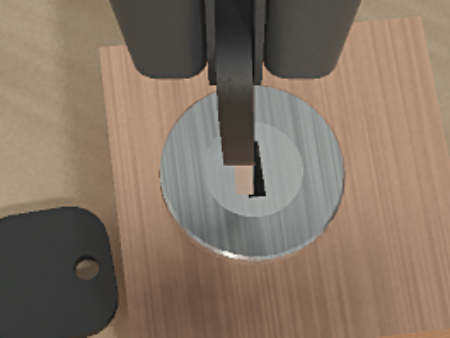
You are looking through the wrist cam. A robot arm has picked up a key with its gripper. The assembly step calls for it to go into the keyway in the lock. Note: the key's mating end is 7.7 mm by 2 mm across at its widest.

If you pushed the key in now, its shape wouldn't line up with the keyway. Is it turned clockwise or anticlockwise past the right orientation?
It's turned clockwise past it.
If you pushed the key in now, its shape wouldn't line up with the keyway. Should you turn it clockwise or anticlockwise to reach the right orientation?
Turn it anticlockwise.
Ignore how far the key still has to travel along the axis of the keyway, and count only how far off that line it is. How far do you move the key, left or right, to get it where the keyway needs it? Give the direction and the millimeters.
1 mm right
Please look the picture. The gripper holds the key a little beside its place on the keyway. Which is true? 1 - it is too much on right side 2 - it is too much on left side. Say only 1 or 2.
2
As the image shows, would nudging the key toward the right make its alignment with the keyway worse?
No
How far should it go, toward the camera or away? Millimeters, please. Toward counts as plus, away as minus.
-4 mm
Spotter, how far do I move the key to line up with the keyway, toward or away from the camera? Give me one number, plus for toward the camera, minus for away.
-4 mm
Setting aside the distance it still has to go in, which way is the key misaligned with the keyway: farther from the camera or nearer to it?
Nearer
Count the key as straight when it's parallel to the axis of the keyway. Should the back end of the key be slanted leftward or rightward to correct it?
It should be slanted rightward.
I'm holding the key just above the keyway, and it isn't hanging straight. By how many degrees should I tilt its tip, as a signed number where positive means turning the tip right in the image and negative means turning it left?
-5°
